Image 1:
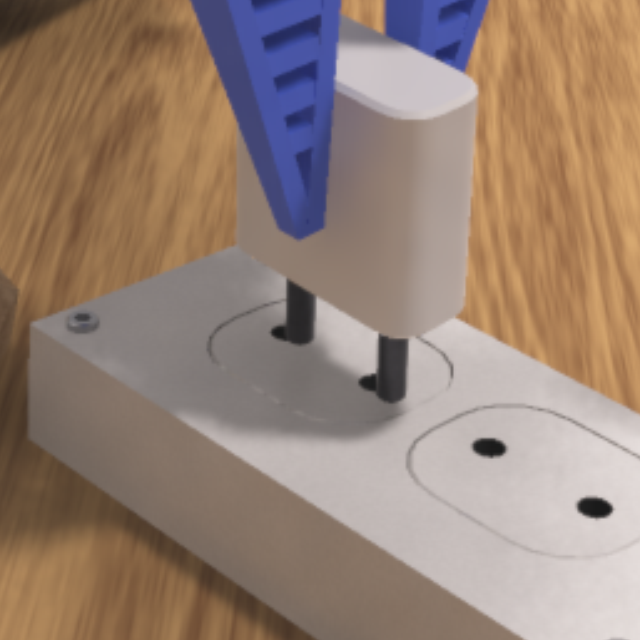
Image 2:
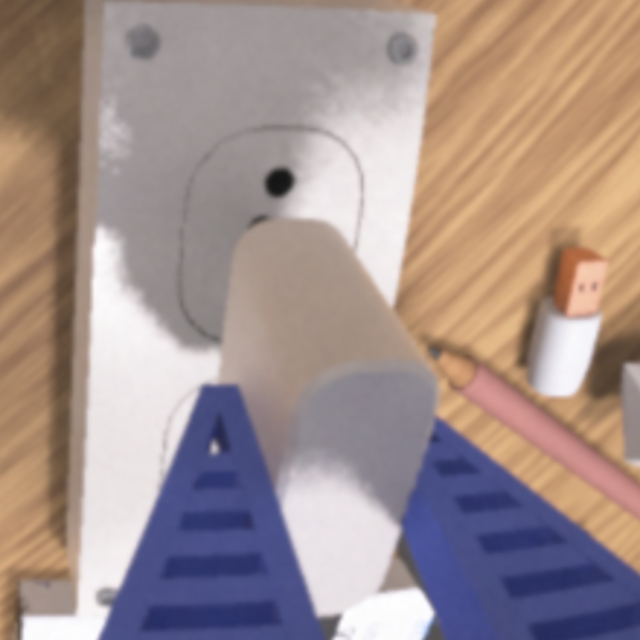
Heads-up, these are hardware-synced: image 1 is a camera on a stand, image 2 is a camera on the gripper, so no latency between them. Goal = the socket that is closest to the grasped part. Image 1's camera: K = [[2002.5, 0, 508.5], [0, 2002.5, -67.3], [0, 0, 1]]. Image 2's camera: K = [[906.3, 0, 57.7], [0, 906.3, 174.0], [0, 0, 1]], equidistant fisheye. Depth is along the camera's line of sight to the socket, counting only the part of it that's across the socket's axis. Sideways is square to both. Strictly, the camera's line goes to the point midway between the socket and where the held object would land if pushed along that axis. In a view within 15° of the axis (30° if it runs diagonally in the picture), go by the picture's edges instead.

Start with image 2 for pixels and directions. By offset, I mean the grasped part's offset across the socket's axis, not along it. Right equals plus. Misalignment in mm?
-6.2 mm
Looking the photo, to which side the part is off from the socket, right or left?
Left
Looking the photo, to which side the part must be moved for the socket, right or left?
Right
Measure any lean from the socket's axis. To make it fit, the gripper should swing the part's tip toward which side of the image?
Left
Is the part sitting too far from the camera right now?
Yes
